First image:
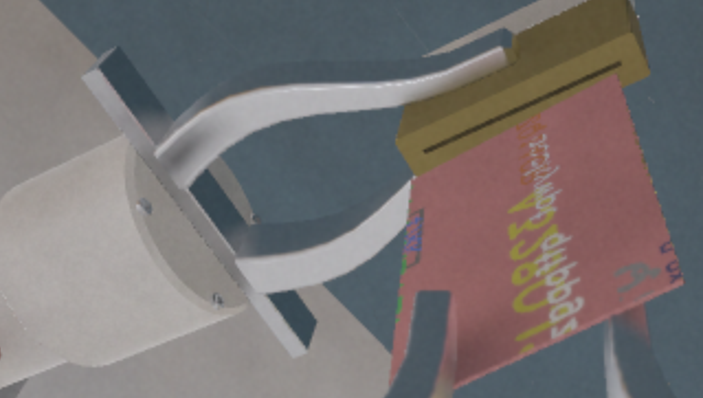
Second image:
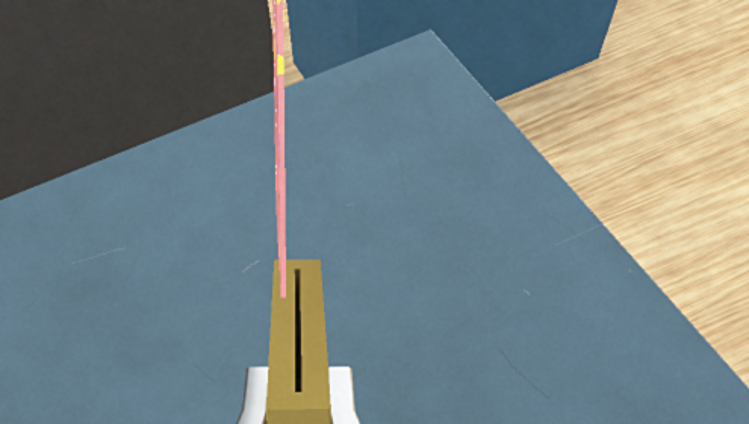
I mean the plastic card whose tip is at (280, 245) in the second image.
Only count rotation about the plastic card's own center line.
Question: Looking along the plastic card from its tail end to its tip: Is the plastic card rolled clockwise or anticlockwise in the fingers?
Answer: Anticlockwise
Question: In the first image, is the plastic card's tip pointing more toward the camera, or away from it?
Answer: Away
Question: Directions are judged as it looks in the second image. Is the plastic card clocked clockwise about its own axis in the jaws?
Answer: No
